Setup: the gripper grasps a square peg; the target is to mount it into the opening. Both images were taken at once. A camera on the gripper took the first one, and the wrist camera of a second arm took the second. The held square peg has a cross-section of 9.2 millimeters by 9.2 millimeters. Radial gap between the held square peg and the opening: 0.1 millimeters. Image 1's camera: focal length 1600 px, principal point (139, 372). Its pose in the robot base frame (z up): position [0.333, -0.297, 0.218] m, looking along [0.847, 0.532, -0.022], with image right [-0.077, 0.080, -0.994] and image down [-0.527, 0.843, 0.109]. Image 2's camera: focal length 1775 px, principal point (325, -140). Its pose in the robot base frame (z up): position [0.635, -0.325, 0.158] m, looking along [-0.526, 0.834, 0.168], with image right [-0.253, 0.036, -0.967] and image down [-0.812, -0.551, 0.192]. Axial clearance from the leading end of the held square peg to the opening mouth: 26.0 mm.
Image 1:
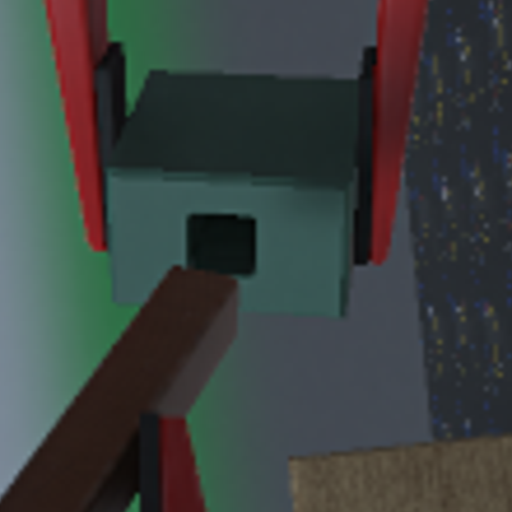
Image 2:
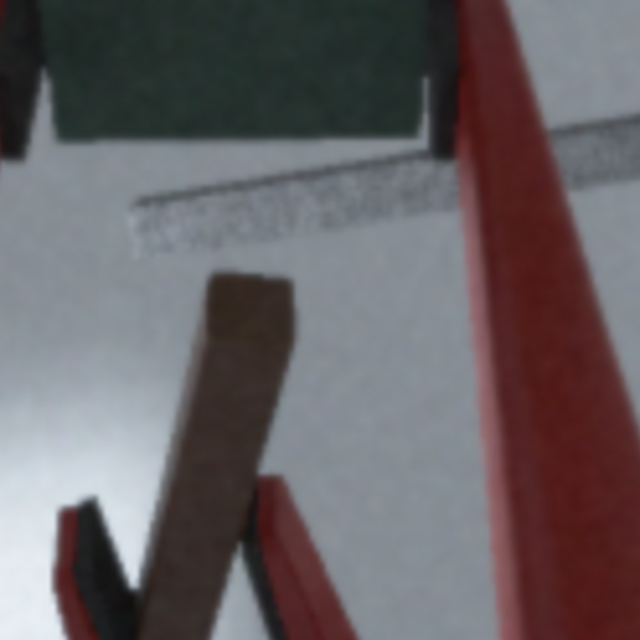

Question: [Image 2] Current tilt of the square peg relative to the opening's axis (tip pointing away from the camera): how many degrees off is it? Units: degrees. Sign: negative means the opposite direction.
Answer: -1
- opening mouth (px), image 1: (222, 246)
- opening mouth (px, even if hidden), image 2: (234, 74)
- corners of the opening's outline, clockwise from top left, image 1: (188, 213), (256, 217), (255, 277), (188, 273)
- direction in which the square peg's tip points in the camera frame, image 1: [0.37, -0.52, 0.77]
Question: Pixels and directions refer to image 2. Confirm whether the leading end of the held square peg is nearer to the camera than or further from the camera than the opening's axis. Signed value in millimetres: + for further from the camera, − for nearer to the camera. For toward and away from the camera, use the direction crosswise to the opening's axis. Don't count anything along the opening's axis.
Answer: -6.1
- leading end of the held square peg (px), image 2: (251, 307)
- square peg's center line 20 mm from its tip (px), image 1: (144, 389)
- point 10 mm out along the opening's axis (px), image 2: (237, 150)
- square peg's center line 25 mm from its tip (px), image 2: (212, 460)
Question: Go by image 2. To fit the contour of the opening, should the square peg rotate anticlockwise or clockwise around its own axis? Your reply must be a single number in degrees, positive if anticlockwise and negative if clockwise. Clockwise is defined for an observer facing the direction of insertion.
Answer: 2
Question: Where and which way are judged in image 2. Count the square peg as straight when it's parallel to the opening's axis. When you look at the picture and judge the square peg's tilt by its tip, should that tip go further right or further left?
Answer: The tip should go further left.
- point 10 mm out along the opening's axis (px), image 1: (212, 281)
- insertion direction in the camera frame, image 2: [0.00, -0.83, -0.55]
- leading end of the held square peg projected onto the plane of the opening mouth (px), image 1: (230, 207)
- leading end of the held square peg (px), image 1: (203, 302)
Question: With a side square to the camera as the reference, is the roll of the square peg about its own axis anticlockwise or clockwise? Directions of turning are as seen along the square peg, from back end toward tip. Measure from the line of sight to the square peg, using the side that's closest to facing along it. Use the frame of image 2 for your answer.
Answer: clockwise
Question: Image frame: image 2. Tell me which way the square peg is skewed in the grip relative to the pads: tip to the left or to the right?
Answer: right
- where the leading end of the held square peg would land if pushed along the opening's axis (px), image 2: (245, 115)
